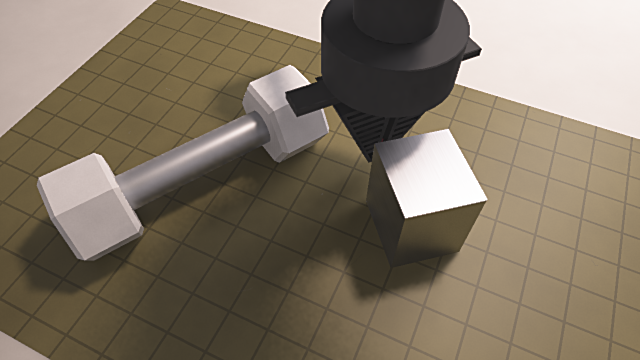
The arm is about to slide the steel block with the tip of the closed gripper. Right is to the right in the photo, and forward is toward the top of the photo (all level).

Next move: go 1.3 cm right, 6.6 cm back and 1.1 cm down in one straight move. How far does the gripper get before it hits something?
About 1.2 cm
